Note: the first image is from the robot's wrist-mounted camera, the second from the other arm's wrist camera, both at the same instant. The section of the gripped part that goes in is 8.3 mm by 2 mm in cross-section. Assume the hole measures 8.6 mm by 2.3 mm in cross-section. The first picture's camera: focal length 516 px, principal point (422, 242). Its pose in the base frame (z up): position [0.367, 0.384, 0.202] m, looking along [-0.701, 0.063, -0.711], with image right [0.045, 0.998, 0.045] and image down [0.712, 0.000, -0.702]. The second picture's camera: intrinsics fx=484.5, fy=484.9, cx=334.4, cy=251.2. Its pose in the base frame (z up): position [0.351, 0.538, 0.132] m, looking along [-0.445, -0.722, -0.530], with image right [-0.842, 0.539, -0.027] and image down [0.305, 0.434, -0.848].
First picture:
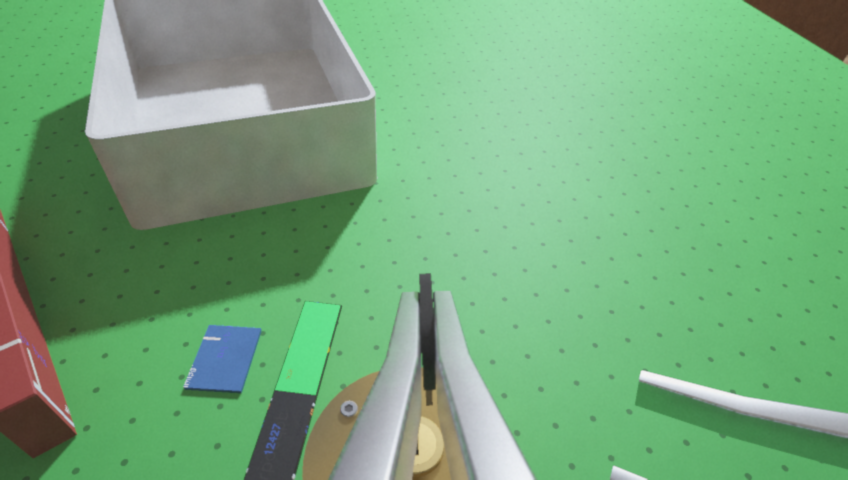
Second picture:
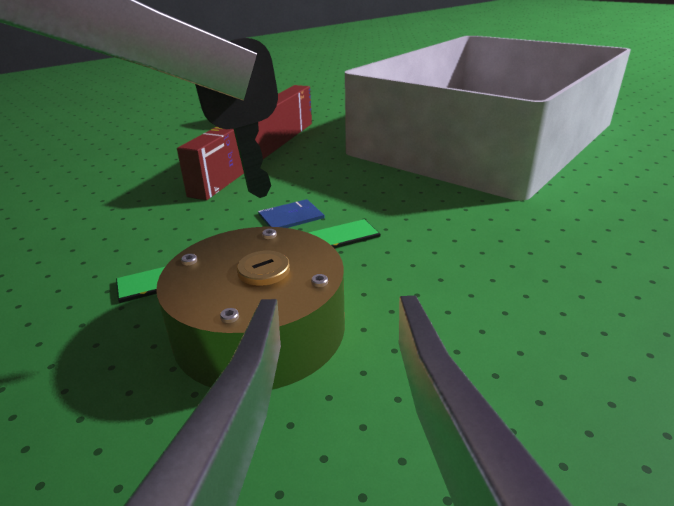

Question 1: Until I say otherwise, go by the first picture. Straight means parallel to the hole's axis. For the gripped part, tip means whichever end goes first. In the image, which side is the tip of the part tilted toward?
Right

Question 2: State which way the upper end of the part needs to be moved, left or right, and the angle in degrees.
Right, 3 degrees

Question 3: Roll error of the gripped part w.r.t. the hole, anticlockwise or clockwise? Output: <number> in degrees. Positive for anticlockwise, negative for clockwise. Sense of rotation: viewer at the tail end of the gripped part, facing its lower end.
-1

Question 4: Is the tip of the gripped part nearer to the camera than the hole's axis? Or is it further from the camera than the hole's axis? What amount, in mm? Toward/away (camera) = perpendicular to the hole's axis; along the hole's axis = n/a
Further, 1.9 mm

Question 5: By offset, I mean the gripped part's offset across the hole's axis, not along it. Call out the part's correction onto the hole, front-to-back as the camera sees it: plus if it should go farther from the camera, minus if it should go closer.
-1.9 mm

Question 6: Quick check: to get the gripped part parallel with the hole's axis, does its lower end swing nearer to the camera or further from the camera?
Nearer

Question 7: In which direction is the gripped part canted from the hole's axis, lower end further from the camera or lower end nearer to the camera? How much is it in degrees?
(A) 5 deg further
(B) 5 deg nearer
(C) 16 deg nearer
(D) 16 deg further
A

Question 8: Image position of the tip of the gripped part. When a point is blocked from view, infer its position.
(428, 396)

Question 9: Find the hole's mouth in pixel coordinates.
(415, 442)

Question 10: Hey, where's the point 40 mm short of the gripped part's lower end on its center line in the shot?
(427, 326)

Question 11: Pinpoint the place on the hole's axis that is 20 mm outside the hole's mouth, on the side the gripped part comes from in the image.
(417, 415)

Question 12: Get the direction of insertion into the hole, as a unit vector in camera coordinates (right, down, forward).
[-0.04, 0.70, 0.71]

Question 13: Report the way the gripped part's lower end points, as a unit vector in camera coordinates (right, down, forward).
[0.02, 0.65, 0.76]

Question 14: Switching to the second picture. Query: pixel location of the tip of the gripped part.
(262, 196)

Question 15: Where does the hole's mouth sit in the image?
(263, 263)

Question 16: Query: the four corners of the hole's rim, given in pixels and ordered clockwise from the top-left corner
(251, 265), (271, 258), (274, 261), (254, 268)

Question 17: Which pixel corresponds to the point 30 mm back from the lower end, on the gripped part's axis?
(242, 109)

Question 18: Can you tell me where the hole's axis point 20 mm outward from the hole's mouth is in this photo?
(257, 217)

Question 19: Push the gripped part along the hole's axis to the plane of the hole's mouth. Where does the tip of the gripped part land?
(270, 266)

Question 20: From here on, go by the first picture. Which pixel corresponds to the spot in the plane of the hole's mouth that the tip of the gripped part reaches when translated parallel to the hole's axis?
(424, 438)
